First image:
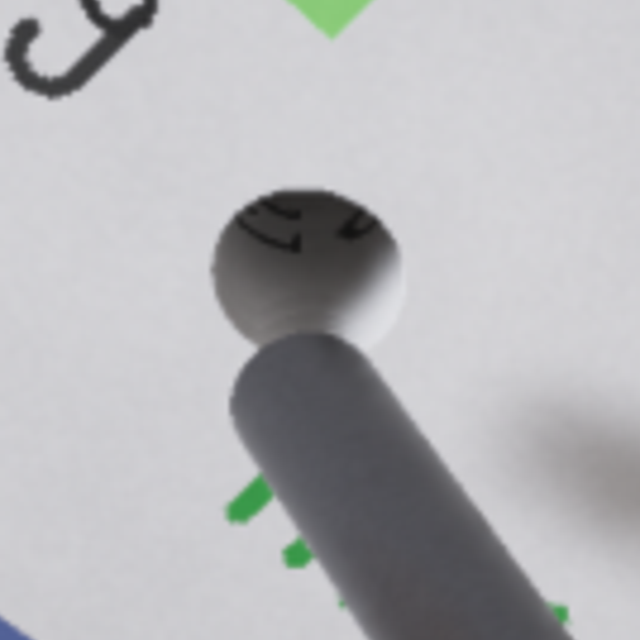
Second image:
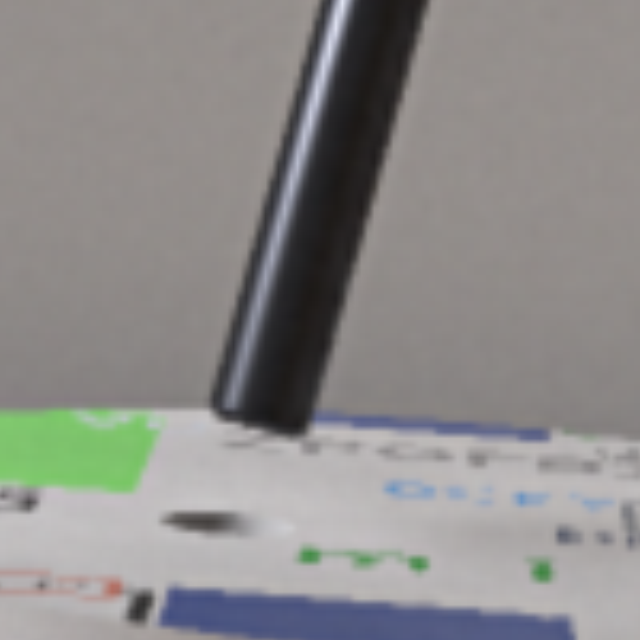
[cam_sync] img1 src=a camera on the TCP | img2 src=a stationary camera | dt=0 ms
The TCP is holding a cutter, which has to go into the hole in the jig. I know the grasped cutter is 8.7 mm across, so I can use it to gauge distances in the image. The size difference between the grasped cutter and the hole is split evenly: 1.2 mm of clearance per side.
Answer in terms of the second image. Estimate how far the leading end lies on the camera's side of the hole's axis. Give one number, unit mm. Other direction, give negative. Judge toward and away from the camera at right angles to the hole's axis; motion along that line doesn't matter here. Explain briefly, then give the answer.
The second image: leading end at (255, 429), hole at (227, 523)
The first image: leading end at (302, 396), hole at (309, 276)
Let g be the gap along the axis, d the offset away from the second image's camera, and s the offset to the right in the second image
s ≈ 1.8 mm
In the second image it looks 8.0 mm out along the axis: 0.98 g + 0.17 d = 8.0
In the first image it looks 6.7 mm out along the axis: 0.4 g - 0.68 d + 0.61 s = 6.7
Solving: g = 8.7 mm, d = -3.1 mm
=> 3.1
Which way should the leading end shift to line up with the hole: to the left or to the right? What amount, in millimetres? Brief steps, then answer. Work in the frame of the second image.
Leading end at (255, 429), hole at (227, 523)
Gap along the axis ≈ 8.6 mm
Pushed straight in, it lands at (248, 531)
Its miss has a component of 21.5 px to the right
Scale that way ≈ 12.02 px/mm
Offset = 21.5 / 12.02 = 1.8 mm
=> 1.8 mm left
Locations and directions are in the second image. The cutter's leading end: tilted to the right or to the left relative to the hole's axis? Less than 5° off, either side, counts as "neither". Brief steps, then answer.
Leading end at (255, 429)
30 mm back along its center line: (352, 82)
If it were straight, that would be at (282, 69)
The difference has a component of 71.6 px to the right
At about 12.13 px/mm, that's 71.6 / 12.13 = 5.9 mm
Its tail end leans asin(5.9 / 30) = 11° that way, so its leading end points to the left
=> Left
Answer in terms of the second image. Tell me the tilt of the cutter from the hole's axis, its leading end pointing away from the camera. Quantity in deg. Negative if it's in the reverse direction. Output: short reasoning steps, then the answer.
If it were straight, the cutter would be seen about 81° from end-on
It's seen about 92° from end-on
Its tail end leans 92 - 81 = 11° further from the camera, so its leading end points nearer to the camera
=> -11
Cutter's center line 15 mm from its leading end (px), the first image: (383, 514)
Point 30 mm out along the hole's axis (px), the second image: (253, 168)
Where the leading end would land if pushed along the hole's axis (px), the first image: (299, 331)
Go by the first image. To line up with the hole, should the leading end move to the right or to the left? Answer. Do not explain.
Right
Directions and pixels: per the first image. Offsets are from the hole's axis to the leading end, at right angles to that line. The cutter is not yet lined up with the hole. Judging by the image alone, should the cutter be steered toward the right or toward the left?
Toward the right
